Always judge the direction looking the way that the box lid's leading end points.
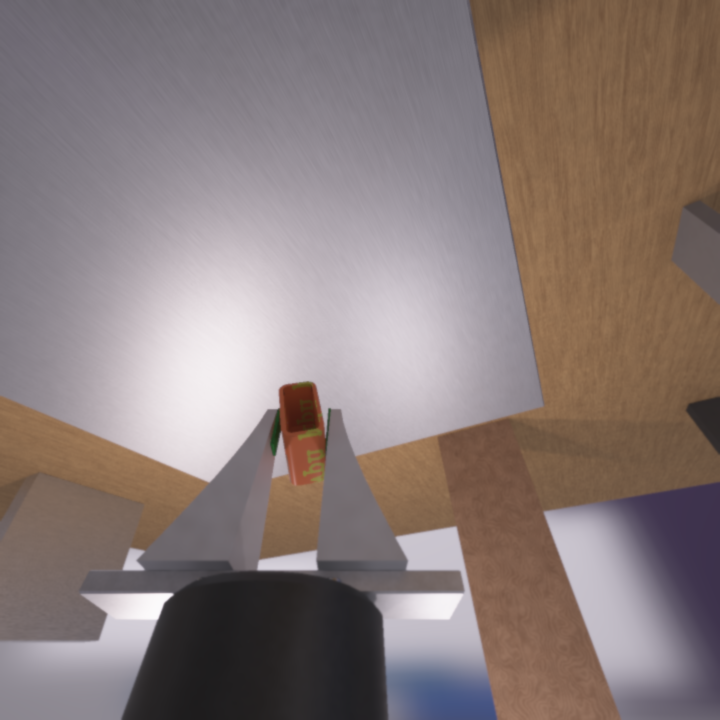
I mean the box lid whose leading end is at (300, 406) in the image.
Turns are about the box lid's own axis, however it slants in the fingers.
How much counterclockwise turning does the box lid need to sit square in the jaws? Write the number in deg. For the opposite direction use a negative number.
13
